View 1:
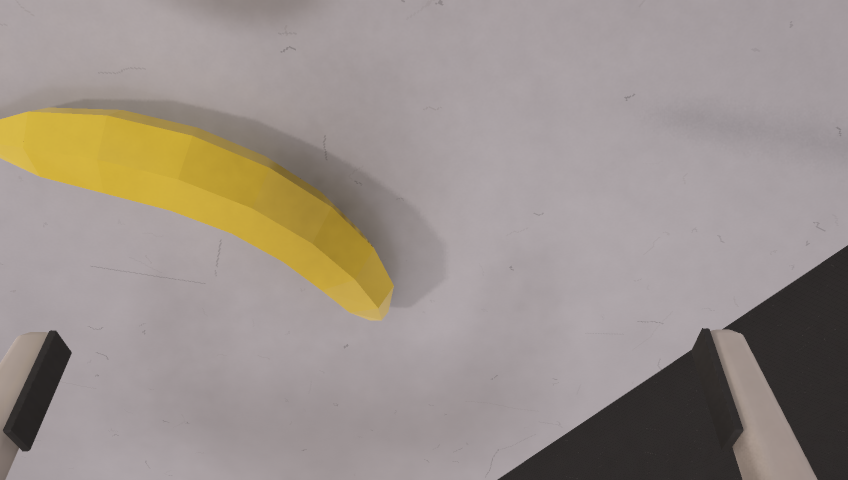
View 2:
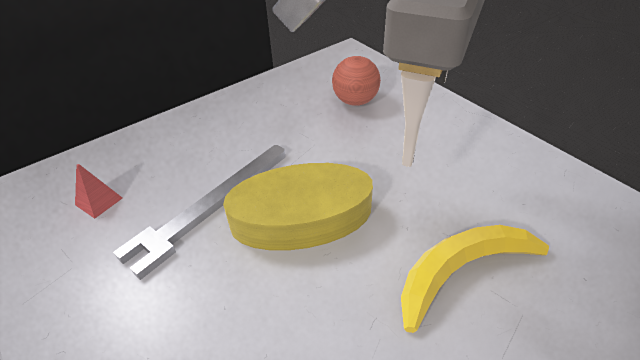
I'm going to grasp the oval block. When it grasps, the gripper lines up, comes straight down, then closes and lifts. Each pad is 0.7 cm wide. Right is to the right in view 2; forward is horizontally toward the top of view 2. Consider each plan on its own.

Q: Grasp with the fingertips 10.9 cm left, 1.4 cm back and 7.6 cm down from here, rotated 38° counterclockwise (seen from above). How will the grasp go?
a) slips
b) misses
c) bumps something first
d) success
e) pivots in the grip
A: d

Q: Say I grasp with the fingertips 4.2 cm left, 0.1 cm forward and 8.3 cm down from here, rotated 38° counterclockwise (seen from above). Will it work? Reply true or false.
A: false

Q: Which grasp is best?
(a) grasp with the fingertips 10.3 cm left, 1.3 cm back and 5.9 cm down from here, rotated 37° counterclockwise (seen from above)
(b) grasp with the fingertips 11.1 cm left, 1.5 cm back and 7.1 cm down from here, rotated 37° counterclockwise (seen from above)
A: (b)

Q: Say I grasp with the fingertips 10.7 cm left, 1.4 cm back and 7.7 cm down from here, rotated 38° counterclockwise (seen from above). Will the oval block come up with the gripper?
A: Yes.

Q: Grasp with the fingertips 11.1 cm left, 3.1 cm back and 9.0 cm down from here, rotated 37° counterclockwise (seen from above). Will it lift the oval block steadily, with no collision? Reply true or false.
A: true

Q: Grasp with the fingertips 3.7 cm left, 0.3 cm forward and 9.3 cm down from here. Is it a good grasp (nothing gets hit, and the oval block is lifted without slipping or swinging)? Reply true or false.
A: false

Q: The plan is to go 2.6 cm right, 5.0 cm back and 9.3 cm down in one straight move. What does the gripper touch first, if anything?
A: The banana

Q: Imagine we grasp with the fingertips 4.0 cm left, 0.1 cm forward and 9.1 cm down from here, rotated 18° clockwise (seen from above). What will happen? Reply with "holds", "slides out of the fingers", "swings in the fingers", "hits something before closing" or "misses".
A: hits something before closing

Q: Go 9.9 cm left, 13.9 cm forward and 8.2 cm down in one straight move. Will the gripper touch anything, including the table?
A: Yes

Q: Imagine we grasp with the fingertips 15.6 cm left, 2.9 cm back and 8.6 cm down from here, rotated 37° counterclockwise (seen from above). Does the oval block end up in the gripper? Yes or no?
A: No

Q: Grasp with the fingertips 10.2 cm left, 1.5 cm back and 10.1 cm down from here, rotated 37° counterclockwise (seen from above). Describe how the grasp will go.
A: A finger hits the table on the way in.
